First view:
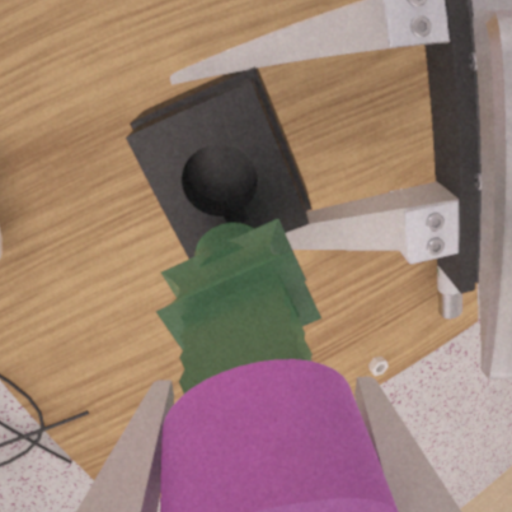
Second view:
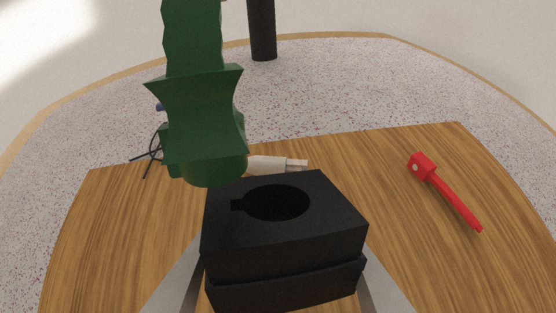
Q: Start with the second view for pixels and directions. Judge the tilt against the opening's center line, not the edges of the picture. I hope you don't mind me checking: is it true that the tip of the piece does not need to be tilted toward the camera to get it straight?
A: No
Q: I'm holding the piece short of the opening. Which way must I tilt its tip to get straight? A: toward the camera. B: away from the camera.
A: A
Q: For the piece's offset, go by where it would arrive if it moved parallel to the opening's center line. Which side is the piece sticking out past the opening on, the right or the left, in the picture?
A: left
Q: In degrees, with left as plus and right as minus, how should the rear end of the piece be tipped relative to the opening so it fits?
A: -2°
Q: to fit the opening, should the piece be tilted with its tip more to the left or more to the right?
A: left
